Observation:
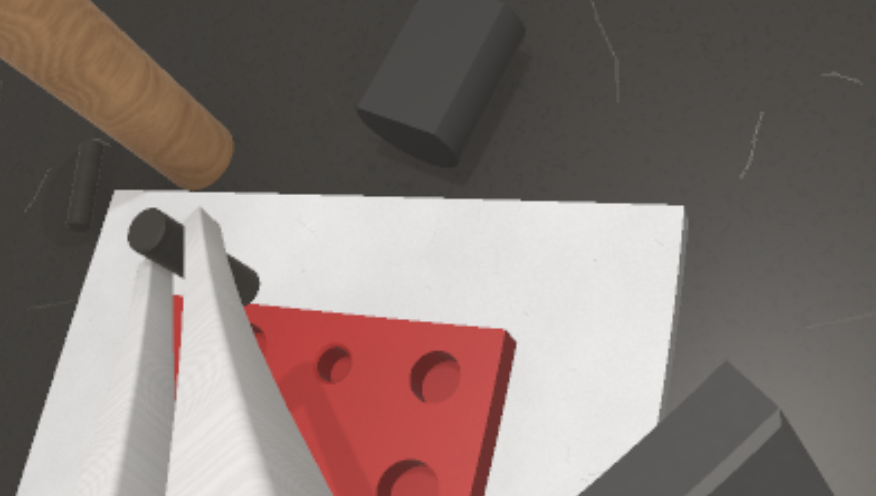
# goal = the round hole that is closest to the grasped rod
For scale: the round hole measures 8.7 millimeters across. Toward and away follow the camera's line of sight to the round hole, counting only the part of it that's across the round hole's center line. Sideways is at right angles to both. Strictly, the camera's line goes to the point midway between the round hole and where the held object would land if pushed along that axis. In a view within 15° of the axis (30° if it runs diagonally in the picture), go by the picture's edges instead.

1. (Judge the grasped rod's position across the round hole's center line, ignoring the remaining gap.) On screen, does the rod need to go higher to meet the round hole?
No
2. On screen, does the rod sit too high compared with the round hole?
Yes
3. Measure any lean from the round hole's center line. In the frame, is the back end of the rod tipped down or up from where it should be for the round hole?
down
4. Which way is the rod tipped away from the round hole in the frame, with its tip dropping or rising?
rising
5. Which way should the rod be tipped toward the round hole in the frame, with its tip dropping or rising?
dropping
